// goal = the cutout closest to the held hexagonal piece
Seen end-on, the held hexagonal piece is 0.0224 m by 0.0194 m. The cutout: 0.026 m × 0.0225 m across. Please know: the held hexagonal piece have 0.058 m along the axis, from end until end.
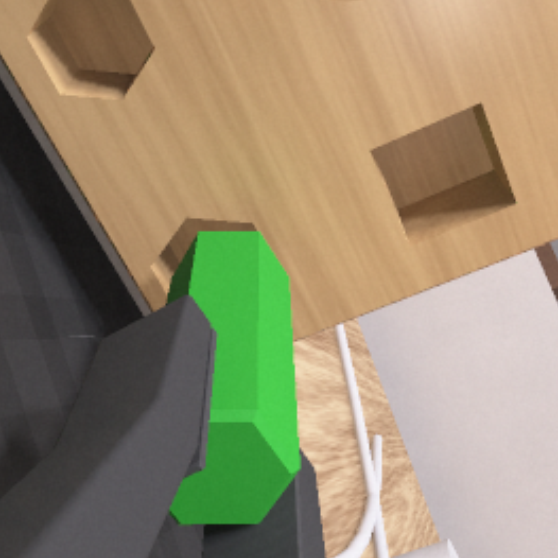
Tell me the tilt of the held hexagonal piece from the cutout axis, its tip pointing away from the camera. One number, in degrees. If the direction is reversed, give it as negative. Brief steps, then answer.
Tip at (230, 275)
50 mm back along its center line: (218, 438)
If it were straight, that would be at (218, 438)
The difference has a component of 0.0 px towards the camera
At about 5.75 px/mm, that's 0.0 / 5.75 = 0.0 mm
Its tail end leans asin(0.0 / 50) = 0° that way
So: 0
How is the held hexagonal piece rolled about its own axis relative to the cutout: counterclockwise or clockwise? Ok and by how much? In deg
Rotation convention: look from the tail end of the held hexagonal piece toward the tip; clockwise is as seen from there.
Counterclockwise, 6 degrees
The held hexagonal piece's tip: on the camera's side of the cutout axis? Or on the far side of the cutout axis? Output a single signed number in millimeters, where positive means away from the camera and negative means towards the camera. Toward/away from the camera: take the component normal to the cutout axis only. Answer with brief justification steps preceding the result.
Tip at (230, 275), cutout at (216, 272)
Gap along the axis ≈ 7.1 mm
Pushed straight in, it lands at (231, 258)
Its miss has a component of 14.7 px towards the camera
Scale that way ≈ 4.51 px/mm
Offset = 14.7 / 4.51 = 3.3 mm
So: -3.3
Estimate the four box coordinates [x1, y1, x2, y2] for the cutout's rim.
[154, 218, 277, 322]
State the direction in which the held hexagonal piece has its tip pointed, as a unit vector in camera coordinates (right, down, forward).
[0.00, -0.47, 0.88]
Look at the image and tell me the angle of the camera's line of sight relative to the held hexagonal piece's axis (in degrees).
27 degrees
